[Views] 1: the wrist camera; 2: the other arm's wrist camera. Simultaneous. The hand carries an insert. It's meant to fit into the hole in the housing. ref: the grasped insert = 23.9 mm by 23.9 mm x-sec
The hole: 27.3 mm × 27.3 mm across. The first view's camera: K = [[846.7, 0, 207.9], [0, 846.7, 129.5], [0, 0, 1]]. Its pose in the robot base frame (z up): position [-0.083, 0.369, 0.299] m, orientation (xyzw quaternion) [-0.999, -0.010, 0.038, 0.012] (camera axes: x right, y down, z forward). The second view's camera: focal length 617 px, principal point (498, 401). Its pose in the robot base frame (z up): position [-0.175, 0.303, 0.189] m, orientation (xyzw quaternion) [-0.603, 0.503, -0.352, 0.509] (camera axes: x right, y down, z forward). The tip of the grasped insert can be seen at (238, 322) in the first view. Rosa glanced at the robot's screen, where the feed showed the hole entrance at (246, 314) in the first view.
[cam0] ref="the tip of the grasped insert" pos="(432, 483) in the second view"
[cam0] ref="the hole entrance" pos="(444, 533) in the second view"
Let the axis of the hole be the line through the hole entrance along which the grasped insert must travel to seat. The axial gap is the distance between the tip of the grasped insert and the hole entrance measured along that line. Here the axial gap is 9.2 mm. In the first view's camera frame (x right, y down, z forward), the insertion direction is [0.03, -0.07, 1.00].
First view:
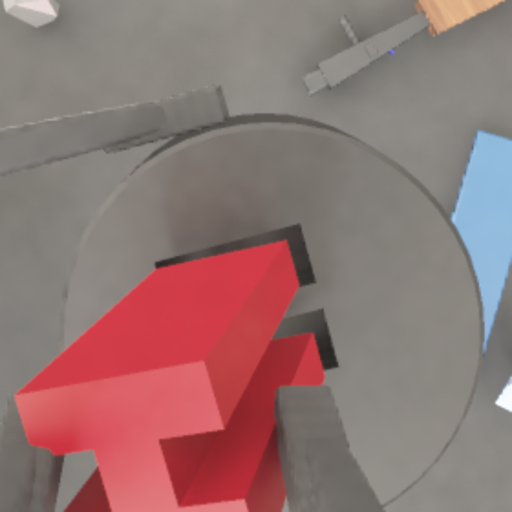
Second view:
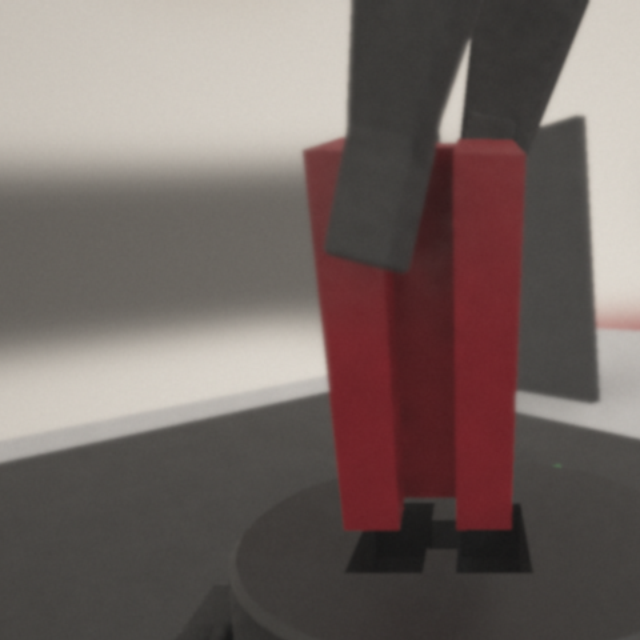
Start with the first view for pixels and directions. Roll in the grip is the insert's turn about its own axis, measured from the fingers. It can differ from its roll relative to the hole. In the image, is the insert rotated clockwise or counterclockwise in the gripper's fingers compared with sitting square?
counterclockwise

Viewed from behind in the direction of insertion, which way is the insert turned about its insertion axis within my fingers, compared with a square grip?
Anticlockwise

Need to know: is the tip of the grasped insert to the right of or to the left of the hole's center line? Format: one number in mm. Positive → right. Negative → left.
-1

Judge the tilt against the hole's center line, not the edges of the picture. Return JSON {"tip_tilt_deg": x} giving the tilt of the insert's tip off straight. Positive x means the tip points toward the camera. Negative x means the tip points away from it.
{"tip_tilt_deg": 3}

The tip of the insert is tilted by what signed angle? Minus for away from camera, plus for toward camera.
+3°

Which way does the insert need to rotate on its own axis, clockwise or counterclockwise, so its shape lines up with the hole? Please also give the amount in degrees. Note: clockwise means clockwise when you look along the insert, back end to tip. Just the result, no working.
Clockwise, 1°

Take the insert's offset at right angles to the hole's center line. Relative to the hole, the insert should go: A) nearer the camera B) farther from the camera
B

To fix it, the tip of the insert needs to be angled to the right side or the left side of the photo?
It needs to be angled to the left side.
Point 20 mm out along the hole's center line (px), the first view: (248, 351)
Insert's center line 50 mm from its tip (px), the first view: (137, 475)
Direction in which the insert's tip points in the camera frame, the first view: [0.27, -0.13, 0.96]
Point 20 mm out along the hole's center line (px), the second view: (444, 416)
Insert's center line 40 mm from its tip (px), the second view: (425, 230)
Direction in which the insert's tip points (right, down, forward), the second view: [-0.02, 0.90, 0.44]
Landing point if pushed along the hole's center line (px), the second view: (432, 536)
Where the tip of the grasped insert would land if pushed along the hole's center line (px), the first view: (238, 306)
